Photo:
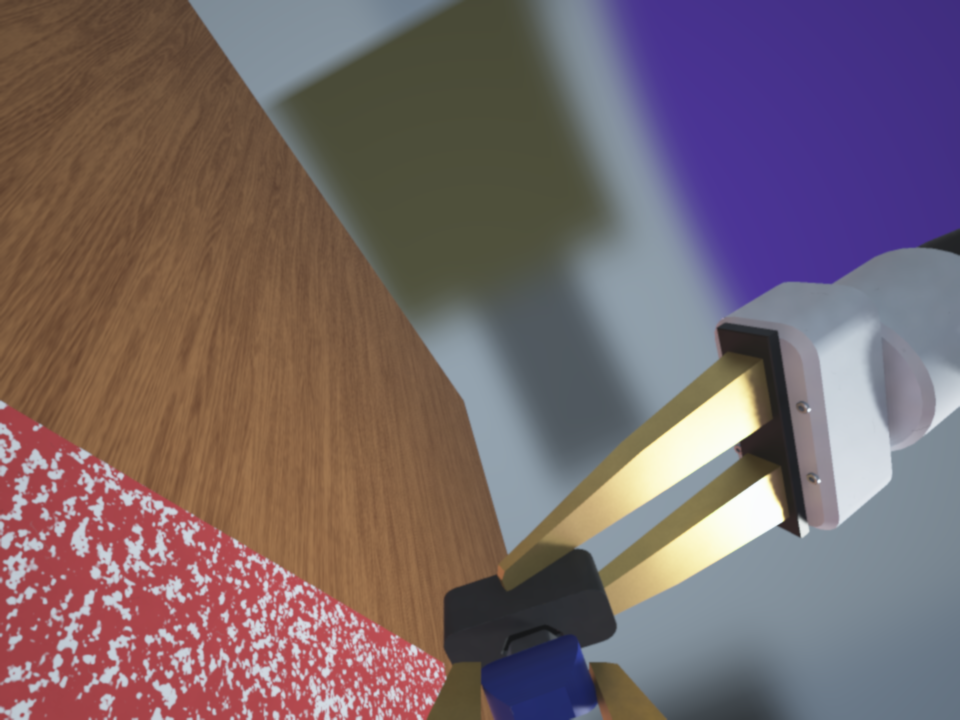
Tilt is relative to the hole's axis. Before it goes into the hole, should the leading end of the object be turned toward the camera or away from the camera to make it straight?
toward

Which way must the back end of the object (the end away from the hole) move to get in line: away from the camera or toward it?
Away from the camera
